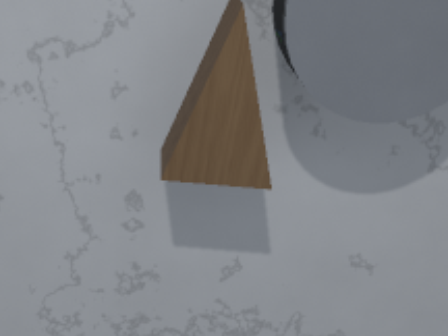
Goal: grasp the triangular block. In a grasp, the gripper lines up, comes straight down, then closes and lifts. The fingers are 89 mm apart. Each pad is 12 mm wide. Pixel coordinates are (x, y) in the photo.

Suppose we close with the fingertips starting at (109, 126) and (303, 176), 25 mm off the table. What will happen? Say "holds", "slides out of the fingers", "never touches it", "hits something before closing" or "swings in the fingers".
holds
